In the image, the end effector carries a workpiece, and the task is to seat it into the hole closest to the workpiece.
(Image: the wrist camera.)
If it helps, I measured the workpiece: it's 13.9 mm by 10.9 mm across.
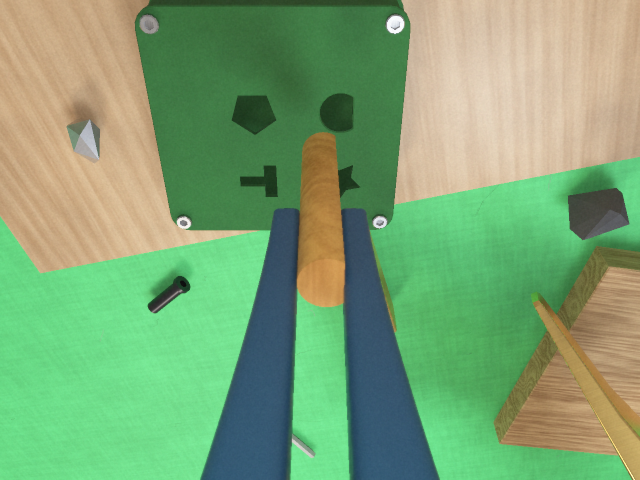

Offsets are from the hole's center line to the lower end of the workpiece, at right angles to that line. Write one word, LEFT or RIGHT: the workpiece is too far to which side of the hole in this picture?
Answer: LEFT
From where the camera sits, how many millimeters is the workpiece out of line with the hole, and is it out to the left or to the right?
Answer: 6.6 mm, to the left
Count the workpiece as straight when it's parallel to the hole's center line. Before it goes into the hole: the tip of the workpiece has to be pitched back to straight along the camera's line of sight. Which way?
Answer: Toward the lens
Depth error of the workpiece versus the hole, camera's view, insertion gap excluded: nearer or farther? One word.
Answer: farther
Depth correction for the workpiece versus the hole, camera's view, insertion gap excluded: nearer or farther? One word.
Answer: nearer
